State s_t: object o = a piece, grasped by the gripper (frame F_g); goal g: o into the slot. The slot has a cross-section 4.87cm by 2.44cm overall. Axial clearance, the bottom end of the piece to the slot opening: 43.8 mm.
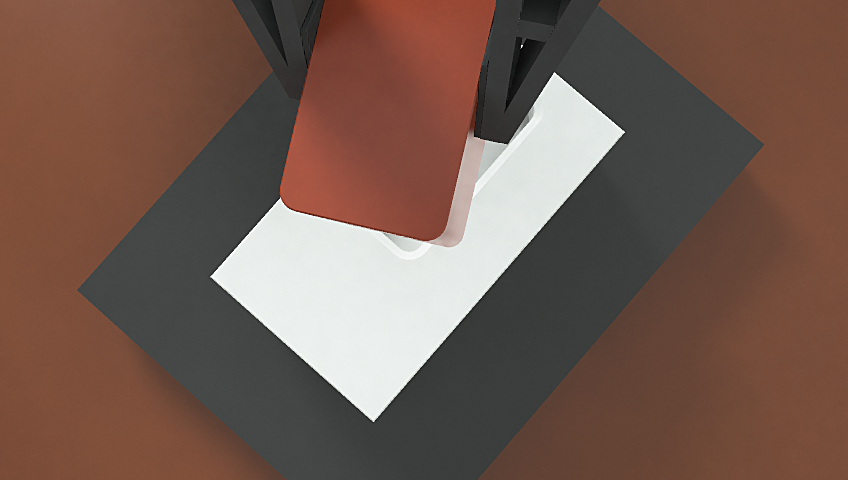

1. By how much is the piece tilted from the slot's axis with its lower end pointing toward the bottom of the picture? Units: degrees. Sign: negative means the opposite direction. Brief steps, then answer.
Lower end at [428, 113]
30 mm back along its center line: [408, 73]
If it were straight, that would be at [427, 66]
The difference has a component of 6.3 px toward the bottom of the picture
At about 6.66 px/mm, that's 6.3 / 6.66 = 0.9 mm
Its rear end leans asin(0.9 / 30) = 2° that way, so its lower end points toward the top of the picture
Final answer: -2
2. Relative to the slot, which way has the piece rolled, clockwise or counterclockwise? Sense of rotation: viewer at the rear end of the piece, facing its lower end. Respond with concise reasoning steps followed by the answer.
Across its lower end, its midline runs from [369, 100] to [489, 125]
Matched to the slot, that would run from [382, 73] to [475, 152]
So it's rolled about 28° counterclockwise
Final answer: counterclockwise
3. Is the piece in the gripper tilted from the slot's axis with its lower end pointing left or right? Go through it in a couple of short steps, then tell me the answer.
Lower end at [428, 113]
30 mm back along its center line: [408, 73]
If it were straight, that would be at [427, 66]
The difference has a component of 18.8 px left
At about 6.77 px/mm, that's 18.8 / 6.77 = 2.8 mm
Its rear end leans asin(2.8 / 30) = 5° that way, so its lower end points right
Final answer: right
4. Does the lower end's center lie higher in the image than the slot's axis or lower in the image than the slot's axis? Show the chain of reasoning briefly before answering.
Lower end at [428, 113], slot at [438, 149]
Gap along the axis ≈ 43.8 mm
Pushed straight in, it lands at [429, 154]
Its miss has a component of 4.6 px toward the bottom of the picture
Scale that way ≈ 4.05 px/mm
Offset = 4.6 / 4.05 = 1.1 mm
Final answer: lower
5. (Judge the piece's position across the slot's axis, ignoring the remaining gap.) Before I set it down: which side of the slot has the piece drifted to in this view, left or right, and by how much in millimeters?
Left, 2.1 millimeters
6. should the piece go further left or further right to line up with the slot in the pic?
further right
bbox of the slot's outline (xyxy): [335, 43, 541, 257]
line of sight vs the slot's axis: 10°
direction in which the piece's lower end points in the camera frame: [0.11, 0.03, 0.99]
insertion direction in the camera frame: [0.01, 0.06, 1.00]
